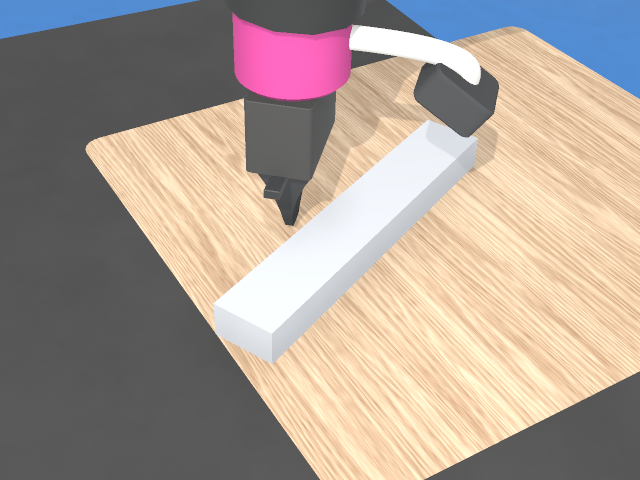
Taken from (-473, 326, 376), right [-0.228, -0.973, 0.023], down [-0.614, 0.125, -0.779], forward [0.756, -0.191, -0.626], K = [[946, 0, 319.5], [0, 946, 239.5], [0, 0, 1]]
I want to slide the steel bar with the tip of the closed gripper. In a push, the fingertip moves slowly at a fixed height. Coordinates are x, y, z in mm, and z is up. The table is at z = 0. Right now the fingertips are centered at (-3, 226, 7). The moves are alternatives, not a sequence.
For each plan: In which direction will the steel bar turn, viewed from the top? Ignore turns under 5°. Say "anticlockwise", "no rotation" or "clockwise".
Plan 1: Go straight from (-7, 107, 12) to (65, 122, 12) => anticlockwise
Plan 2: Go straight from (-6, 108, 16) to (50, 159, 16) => anticlockwise
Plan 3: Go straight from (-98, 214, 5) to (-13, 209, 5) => clockwise
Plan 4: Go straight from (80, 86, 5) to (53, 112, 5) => no rotation
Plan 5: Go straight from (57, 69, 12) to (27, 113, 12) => no rotation
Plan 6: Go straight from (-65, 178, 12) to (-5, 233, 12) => clockwise
